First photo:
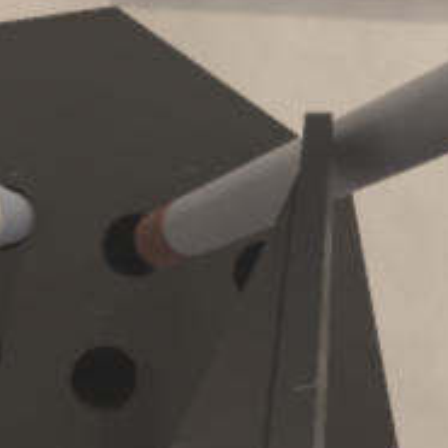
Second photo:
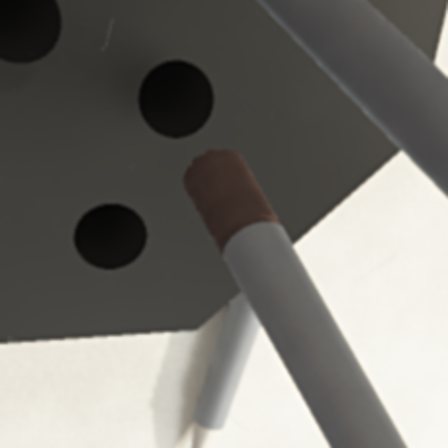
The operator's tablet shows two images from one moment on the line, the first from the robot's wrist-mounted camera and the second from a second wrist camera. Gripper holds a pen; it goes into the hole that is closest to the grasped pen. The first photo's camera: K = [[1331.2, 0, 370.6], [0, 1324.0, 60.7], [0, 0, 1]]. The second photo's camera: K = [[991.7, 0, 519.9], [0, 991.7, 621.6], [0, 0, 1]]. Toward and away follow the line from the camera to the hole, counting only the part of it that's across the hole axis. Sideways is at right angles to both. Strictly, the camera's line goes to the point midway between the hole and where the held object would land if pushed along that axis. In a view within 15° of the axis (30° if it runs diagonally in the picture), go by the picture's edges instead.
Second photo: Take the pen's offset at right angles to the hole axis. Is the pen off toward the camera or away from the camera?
away from the camera
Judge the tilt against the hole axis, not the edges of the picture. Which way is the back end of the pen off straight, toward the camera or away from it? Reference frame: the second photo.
Away from the camera, by 19°.
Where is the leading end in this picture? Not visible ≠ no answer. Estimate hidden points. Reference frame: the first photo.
[159, 240]
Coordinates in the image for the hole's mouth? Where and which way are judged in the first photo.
[135, 245]
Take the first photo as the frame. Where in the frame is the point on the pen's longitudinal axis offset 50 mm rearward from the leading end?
[340, 158]
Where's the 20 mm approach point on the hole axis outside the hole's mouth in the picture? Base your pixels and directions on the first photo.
[141, 247]
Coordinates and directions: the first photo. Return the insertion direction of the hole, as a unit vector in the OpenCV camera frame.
[-0.21, 0.12, 0.97]
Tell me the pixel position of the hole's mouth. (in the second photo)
[176, 100]
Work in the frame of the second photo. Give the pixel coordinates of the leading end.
[210, 167]
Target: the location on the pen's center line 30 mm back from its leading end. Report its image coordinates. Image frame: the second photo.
[334, 387]
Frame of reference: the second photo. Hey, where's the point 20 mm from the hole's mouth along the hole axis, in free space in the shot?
[248, 190]
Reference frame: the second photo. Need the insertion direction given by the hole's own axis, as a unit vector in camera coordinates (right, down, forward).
[-0.54, -0.72, 0.44]
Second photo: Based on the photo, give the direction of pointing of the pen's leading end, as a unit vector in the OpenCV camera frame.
[-0.49, -0.86, 0.12]
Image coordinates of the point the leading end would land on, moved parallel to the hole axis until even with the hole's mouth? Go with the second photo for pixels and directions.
[177, 124]
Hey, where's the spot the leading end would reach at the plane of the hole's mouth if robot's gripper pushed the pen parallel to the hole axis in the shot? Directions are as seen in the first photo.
[155, 239]
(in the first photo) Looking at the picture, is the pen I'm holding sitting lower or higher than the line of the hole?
higher
